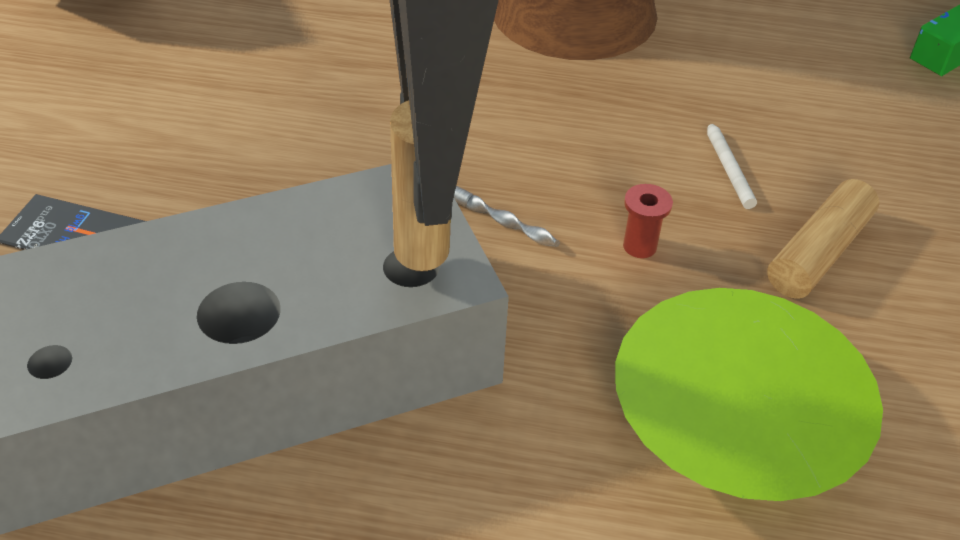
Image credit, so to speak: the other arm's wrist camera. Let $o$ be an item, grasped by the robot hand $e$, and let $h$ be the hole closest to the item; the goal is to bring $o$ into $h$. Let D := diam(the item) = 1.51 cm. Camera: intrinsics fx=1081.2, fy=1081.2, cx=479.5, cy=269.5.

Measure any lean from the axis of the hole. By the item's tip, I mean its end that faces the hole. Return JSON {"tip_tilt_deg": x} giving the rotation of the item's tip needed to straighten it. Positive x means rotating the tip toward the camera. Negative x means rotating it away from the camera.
{"tip_tilt_deg": 7}
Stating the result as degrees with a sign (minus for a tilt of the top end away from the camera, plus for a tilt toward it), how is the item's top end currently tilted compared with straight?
+7°
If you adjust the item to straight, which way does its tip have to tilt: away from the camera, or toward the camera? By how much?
Toward the camera, 7 degrees
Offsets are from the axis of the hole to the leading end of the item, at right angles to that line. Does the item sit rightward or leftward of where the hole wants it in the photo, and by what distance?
Rightward, 3 mm
